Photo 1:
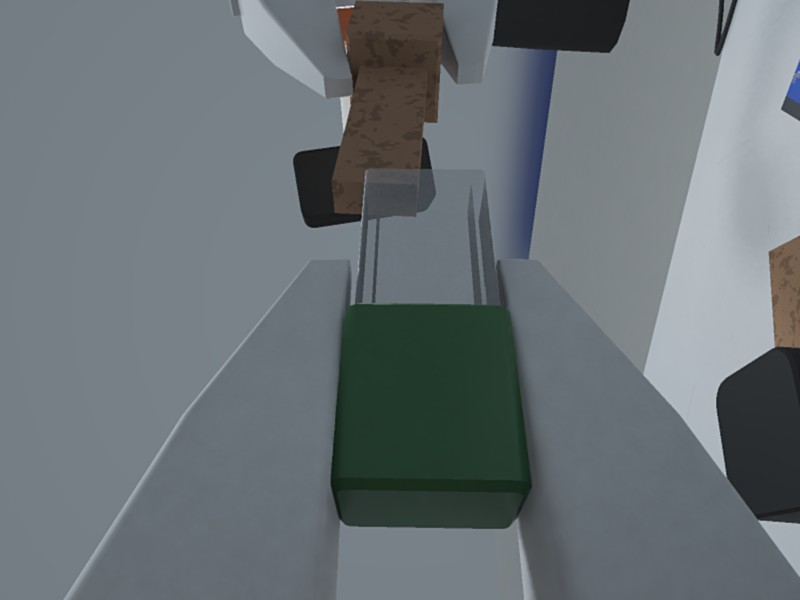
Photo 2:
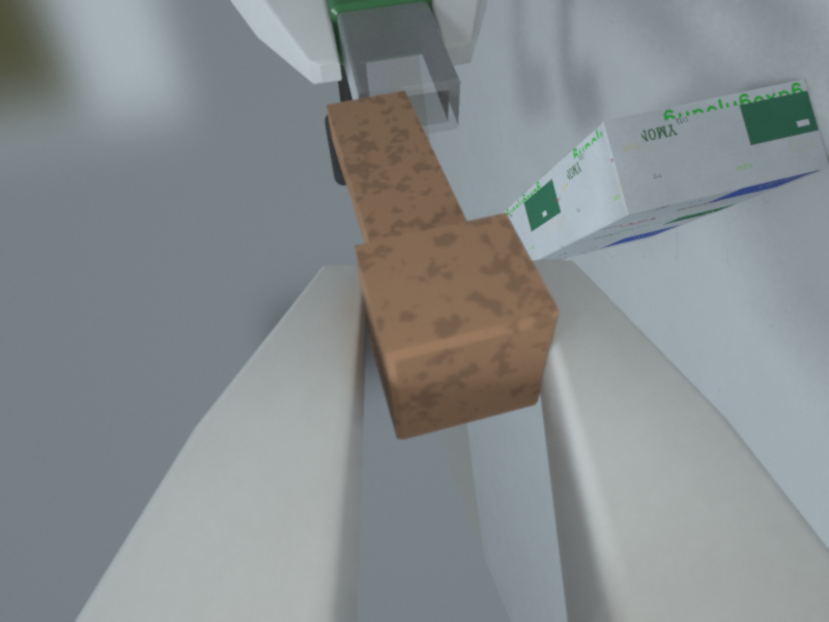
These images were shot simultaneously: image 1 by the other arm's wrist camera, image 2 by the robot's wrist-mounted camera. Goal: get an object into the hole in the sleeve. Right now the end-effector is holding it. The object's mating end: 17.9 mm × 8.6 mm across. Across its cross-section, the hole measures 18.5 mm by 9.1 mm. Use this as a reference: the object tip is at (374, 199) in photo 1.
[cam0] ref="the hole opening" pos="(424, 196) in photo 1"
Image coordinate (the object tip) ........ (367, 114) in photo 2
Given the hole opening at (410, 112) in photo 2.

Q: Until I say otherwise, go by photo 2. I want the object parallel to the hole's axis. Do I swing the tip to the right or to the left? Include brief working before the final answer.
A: Tip at (367, 114)
50 mm back along its center line: (428, 269)
If it were straight, that would be at (413, 286)
The difference has a component of 18.7 px to the right
At about 5.56 px/mm, that's 18.7 / 5.56 = 3.4 mm
Its rear end leans asin(3.4 / 50) = 4° that way, so its tip points to the left
Final answer: Right
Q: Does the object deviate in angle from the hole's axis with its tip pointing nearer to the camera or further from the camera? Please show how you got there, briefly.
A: If it were straight, the object would be seen about 38° from end-on
It's seen about 34° from end-on
Its rear end leans 38 - 34 = 4° nearer to the camera, so its tip points further from the camera
Final answer: Further
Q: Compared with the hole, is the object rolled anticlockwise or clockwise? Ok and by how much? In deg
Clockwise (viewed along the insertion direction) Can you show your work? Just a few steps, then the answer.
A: Across its tip, its midline runs from (329, 121) to (405, 107)
Matched to the hole, that would run from (329, 121) to (405, 107)
So it's rolled about 0°
Final answer: 0°
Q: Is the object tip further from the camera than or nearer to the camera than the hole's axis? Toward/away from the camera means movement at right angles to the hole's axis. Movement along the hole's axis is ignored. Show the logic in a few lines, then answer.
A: Tip at (367, 114), hole at (410, 112)
Gap along the axis ≈ 2.7 mm
Pushed straight in, it lands at (365, 107)
Its miss has a component of 18.5 px nearer to the camera
Scale that way ≈ 3.55 px/mm
Offset = 18.5 / 3.55 = 5.2 mm
Final answer: Nearer
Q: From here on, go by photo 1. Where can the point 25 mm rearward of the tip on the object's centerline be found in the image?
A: (385, 135)
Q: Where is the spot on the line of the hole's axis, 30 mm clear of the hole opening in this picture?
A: (423, 111)
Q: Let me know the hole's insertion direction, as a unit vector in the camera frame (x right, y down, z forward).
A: [-0.02, 0.79, -0.62]
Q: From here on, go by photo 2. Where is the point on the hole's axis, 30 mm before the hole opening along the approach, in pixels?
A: (440, 201)
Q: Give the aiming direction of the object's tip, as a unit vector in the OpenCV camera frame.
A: [-0.26, -0.75, 0.61]
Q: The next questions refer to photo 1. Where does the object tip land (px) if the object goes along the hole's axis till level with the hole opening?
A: (374, 207)
